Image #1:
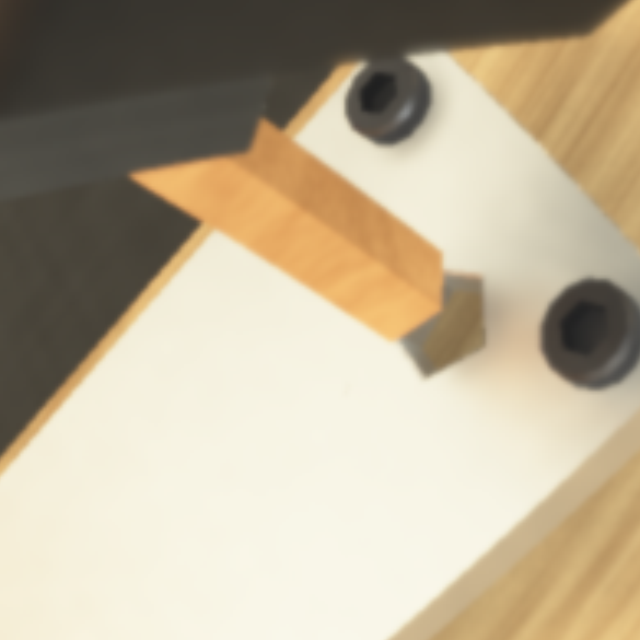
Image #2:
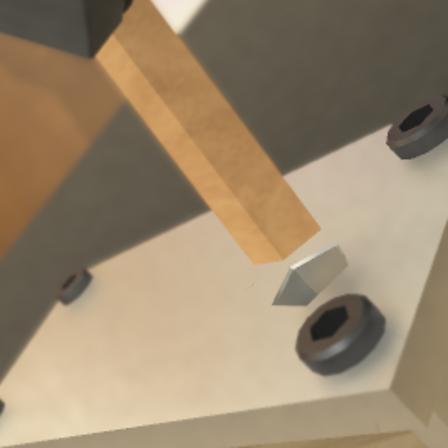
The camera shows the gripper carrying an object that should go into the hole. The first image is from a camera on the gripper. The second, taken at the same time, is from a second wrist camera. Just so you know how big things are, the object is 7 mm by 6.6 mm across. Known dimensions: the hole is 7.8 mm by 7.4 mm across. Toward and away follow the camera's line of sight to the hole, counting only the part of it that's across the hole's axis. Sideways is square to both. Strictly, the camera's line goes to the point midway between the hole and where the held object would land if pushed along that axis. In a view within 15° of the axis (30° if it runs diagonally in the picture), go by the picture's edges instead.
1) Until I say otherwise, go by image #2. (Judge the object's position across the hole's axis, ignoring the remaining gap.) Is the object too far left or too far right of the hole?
right
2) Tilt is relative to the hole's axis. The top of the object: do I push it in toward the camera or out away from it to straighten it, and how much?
In toward the camera, 5 degrees
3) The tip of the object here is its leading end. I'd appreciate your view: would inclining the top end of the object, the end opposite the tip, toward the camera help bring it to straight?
Yes
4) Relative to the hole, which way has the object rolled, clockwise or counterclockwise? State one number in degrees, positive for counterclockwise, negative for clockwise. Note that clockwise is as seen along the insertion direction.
3
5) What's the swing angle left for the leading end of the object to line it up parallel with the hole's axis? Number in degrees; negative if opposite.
-6
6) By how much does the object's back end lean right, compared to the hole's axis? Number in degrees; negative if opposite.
6
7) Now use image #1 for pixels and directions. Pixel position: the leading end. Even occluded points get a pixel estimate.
[405, 292]
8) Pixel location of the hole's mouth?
[439, 319]
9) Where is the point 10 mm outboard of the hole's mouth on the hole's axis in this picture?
[354, 269]
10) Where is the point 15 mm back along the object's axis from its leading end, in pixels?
[252, 185]
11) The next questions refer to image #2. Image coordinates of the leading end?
[288, 242]
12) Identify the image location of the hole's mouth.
[310, 276]
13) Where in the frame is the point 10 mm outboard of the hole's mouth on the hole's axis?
[236, 199]
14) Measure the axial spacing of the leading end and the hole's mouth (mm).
3.7 mm
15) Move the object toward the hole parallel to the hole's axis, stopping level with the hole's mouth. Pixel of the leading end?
[314, 269]
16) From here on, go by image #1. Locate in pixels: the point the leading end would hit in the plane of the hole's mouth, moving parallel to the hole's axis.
[435, 309]
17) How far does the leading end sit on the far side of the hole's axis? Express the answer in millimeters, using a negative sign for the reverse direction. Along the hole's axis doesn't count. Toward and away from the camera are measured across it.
0.7
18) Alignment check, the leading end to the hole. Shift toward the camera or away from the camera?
Toward
